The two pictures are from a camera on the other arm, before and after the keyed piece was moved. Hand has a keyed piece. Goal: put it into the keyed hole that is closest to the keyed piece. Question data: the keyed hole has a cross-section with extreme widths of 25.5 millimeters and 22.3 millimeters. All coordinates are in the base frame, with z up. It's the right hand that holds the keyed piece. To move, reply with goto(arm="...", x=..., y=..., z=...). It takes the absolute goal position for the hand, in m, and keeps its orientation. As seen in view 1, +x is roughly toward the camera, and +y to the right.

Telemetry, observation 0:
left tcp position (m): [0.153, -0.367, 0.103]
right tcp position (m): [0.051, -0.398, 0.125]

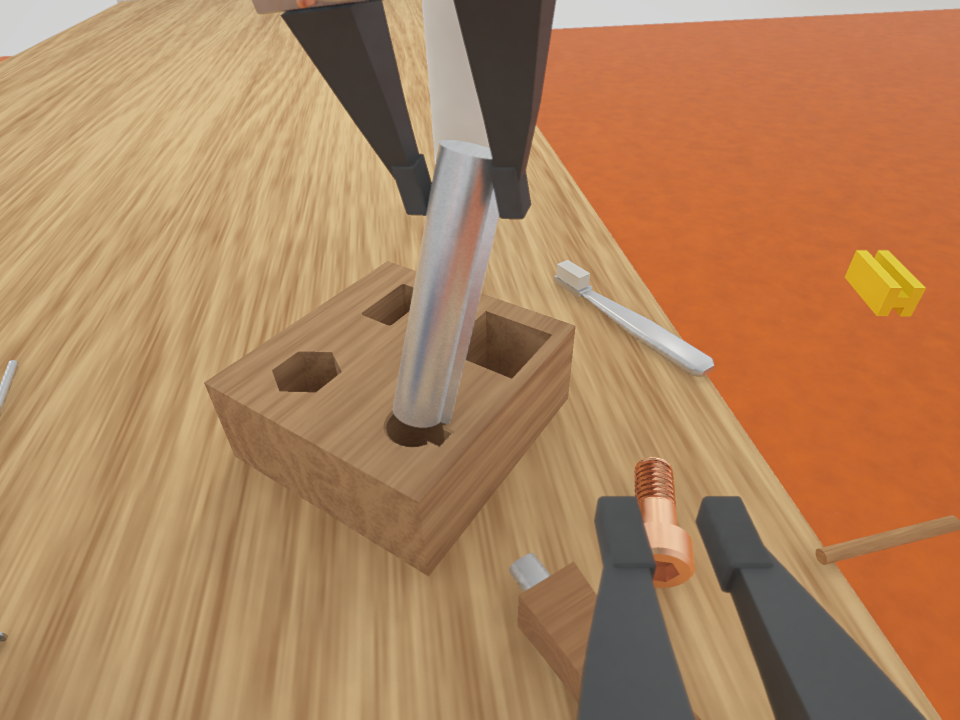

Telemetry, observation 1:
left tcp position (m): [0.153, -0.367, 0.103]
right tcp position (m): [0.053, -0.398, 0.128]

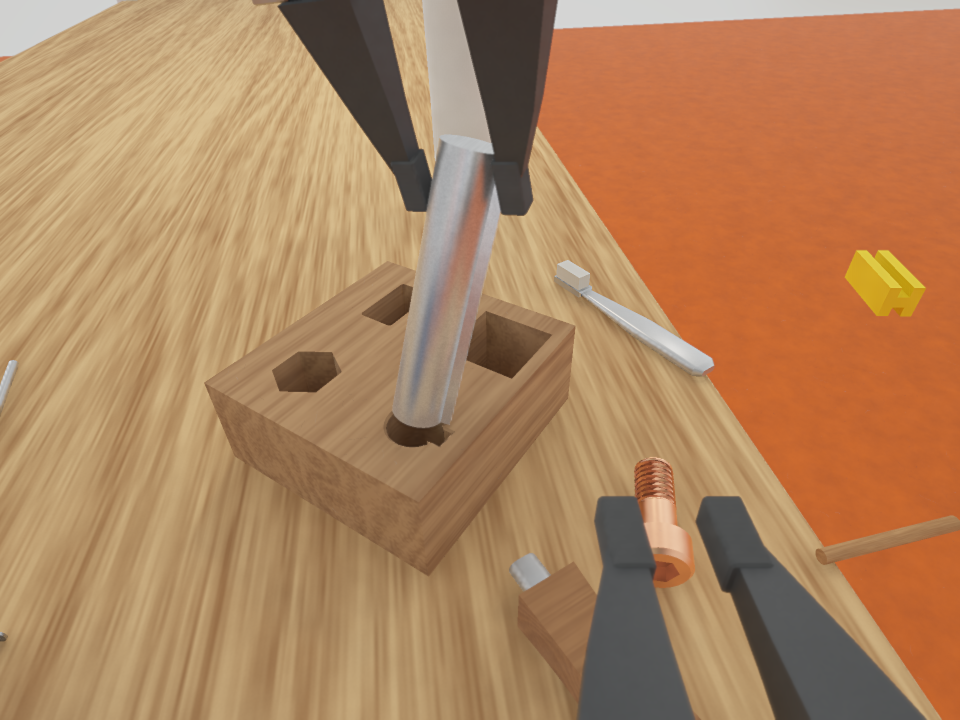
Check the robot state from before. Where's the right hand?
[0.053, -0.398, 0.128]
